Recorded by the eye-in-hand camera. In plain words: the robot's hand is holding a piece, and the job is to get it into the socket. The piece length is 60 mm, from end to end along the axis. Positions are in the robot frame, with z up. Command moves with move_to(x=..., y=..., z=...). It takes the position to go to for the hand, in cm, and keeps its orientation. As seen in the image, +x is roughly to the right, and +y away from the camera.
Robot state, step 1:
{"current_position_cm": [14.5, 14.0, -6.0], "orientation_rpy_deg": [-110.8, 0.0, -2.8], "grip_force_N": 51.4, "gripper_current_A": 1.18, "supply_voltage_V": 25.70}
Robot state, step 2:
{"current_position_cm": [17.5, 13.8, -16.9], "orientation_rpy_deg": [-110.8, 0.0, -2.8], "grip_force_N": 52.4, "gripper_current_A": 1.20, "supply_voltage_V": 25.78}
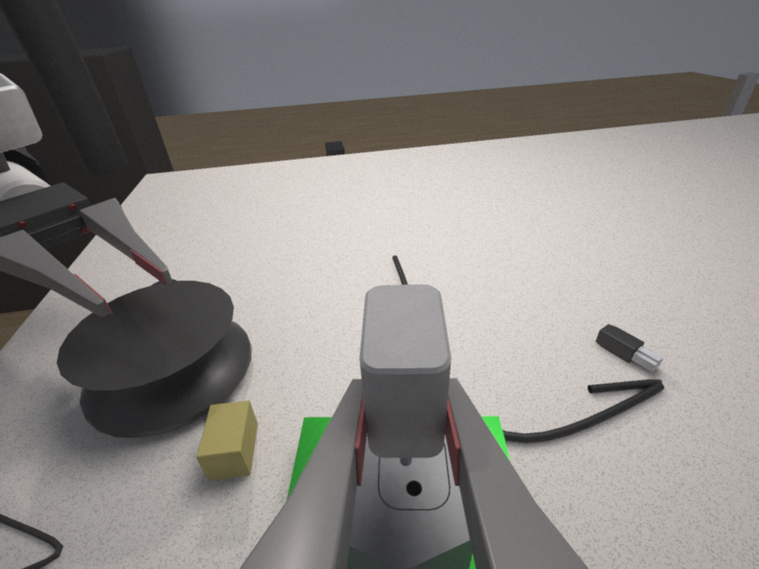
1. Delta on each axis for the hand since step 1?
[3.0, -0.2, -10.9]
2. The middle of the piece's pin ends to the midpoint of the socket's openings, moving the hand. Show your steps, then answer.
Now at [17.5, 13.8, -16.9]
Move by [0.3, 0.1, -2.1]
x: 17.5 + 0.3 = 17.8
y: 13.8 + 0.1 = 13.9
z: -16.9 - 2.1 = -19.0
Answer: move_to(x=17.8, y=13.9, z=-19.0)
